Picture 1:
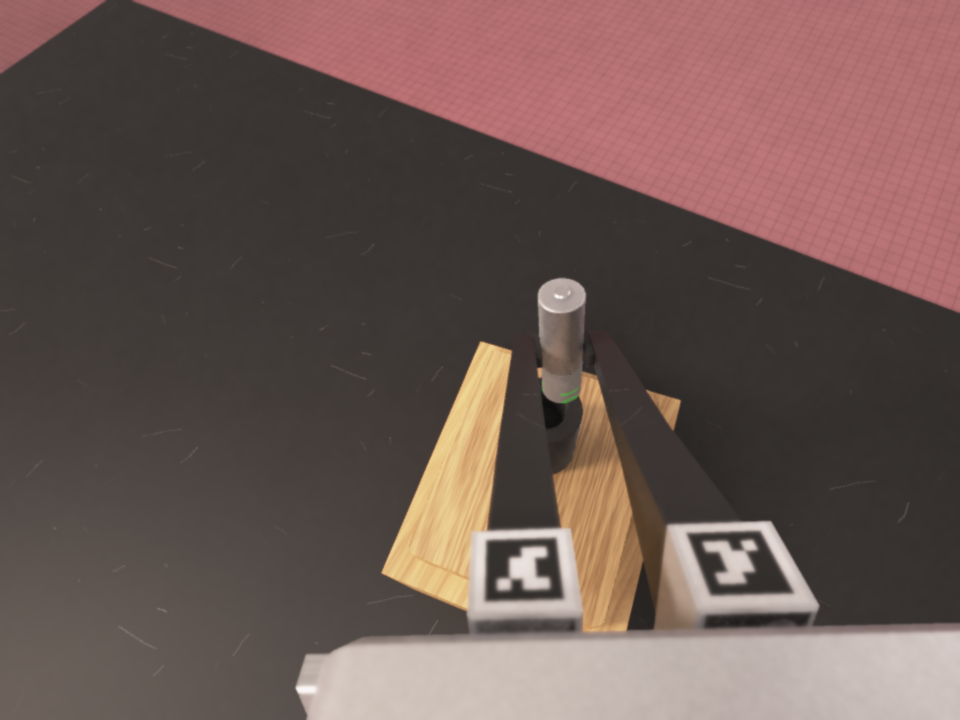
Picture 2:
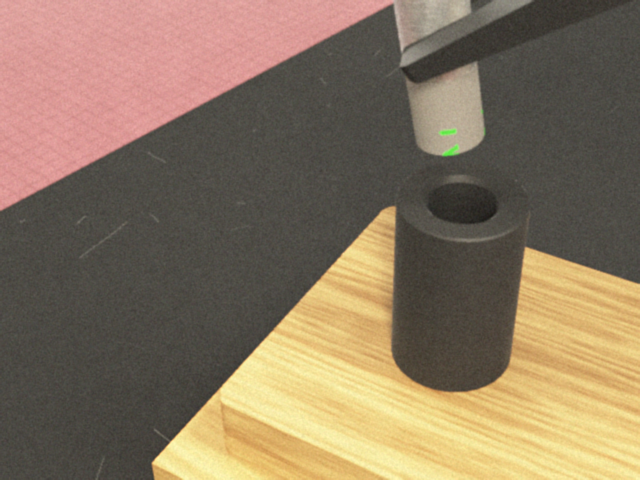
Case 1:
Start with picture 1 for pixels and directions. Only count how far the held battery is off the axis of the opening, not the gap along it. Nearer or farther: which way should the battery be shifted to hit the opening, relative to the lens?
Nearer

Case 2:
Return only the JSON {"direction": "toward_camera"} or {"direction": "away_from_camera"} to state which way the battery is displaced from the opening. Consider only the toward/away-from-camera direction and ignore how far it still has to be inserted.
{"direction": "away_from_camera"}

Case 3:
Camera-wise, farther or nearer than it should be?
Farther

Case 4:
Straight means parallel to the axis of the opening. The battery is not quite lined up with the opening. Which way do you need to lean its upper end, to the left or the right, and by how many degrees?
To the right, 4°

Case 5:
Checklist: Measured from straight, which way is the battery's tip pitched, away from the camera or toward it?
The tip is pitched 9° toward the camera.

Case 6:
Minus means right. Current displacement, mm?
-4.9 mm

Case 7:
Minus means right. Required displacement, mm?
4.9 mm
